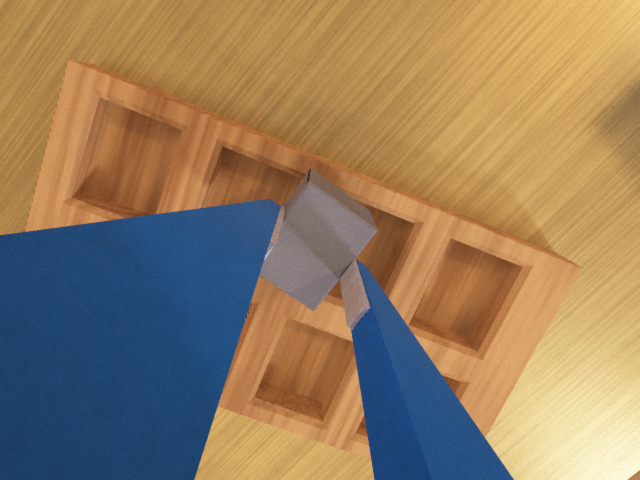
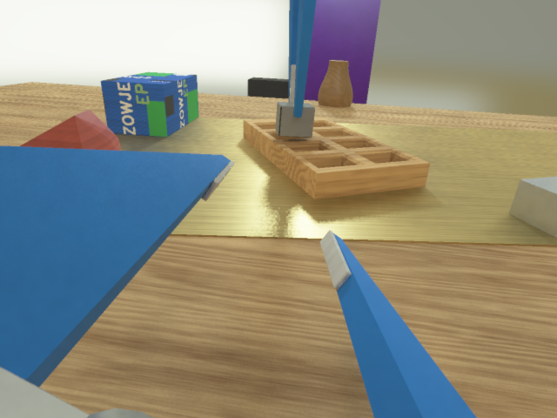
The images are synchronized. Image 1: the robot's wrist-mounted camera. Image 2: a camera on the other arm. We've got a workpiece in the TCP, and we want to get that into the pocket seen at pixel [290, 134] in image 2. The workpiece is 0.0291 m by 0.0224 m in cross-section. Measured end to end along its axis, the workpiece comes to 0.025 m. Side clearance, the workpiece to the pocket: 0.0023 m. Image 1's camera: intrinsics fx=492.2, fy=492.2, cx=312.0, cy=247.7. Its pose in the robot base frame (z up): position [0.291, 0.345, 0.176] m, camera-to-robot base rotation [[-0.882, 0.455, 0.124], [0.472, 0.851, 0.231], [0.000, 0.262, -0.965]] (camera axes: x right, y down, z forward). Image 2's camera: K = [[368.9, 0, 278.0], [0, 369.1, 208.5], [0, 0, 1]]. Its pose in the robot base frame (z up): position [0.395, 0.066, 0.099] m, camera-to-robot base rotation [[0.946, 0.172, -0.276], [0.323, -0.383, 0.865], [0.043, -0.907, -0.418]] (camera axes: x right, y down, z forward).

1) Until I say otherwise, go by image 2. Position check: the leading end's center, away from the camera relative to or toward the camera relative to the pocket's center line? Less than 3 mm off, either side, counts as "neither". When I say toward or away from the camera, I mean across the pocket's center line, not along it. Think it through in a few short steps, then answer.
Image 2: leading end at [293, 134], pocket at [290, 134]
Image 1: leading end at [312, 225], pocket at [357, 256]
Let g be the gap along the axis, d the offset away from image 2's camera, and s the offset to the right in image 2
s ≈ 2.7 mm
In image 2 it looks 0.5 mm out along the axis: 0.97 g + 0.23 d = 0.5
In image 1 it looks -13.4 mm out along the axis: 0.29 g + 0.86 d + 0.42 s = -13.4
Solving: g = 4.9 mm, d = -18.6 mm
So: Toward
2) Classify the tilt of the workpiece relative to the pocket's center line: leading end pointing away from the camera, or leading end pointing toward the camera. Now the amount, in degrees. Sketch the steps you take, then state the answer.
If it were straight, the workpiece would be seen about 77° from end-on
It's seen about 78° from end-on
Its rear end leans 78 - 77 = 1° away from the camera, so its leading end points toward the camera
So: Toward, 1 deg
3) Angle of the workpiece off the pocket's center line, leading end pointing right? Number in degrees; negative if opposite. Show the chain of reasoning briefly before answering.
Leading end at [293, 134]
10 mm back along its center line: [294, 122]
If it were straight, that would be at [293, 122]
The difference has a component of 0.3 px right
At about 1.16 px/mm, that's 0.3 / 1.16 = 0.3 mm
Its rear end leans asin(0.3 / 10) = 2° that way, so its leading end points left
So: -2
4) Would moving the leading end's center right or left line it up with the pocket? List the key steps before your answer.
Leading end at [293, 134], pocket at [290, 134]
Gap along the axis ≈ 4.9 mm
Pushed straight in, it lands at [292, 139]
Its miss has a component of 3.0 px right
Scale that way ≈ 1.11 px/mm
Offset = 3.0 / 1.11 = 2.7 mm
So: Left
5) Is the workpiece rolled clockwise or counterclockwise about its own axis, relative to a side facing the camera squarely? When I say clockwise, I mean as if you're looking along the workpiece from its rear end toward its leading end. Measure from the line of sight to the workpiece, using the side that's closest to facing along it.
Counterclockwise
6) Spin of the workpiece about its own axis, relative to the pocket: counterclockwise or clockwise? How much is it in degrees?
Clockwise, 14 deg
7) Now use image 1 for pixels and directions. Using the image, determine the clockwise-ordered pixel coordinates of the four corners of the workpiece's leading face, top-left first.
[311, 170], [365, 210], [314, 277], [260, 241]
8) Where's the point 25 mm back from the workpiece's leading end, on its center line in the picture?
[311, 249]
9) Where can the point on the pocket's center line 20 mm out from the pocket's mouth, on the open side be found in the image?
[363, 275]
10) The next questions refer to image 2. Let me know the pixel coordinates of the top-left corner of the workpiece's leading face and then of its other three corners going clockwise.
[276, 130], [306, 132], [311, 137], [279, 136]
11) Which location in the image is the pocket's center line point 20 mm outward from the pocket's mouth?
[291, 112]
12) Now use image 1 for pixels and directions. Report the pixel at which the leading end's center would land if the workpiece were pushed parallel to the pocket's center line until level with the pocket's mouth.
[312, 222]
